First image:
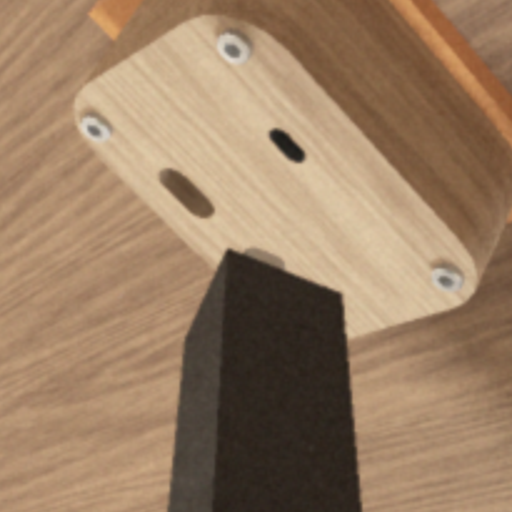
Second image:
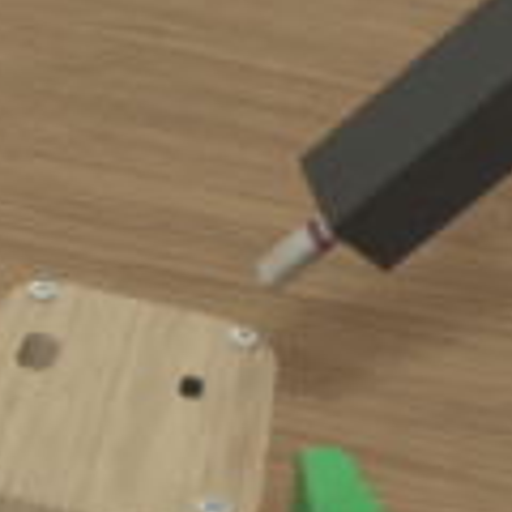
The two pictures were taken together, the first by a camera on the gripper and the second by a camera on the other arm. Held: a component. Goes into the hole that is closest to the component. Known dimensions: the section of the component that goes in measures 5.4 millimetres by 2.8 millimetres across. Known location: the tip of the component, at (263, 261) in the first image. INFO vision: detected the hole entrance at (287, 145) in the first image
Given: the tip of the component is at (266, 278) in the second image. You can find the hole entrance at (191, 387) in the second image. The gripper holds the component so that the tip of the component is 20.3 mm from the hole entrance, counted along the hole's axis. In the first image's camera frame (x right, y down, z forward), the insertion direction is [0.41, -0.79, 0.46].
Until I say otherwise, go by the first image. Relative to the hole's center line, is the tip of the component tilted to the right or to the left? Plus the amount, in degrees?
12° left
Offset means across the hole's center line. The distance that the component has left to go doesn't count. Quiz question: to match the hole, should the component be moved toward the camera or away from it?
Away from it
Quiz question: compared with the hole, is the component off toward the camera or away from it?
Toward it
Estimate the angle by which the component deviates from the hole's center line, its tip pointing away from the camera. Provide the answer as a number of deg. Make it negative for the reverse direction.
32
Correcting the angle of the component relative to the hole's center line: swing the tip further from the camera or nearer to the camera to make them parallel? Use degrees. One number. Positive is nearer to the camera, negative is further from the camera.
32
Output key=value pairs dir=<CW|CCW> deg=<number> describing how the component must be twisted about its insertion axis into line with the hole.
dir=CW deg=25
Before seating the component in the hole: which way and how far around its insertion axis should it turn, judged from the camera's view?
clockwise 25°
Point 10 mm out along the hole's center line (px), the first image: (254, 201)
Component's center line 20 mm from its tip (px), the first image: (262, 347)
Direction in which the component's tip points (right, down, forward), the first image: [0.01, -0.57, 0.82]
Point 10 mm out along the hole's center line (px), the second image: (205, 326)
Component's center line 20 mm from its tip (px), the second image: (382, 183)
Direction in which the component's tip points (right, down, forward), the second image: [-0.68, 0.59, 0.44]
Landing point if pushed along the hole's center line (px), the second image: (233, 405)
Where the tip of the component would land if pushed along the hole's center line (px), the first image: (330, 142)
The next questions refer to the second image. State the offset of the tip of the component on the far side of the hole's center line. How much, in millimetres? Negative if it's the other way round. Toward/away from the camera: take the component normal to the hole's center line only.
-1.9
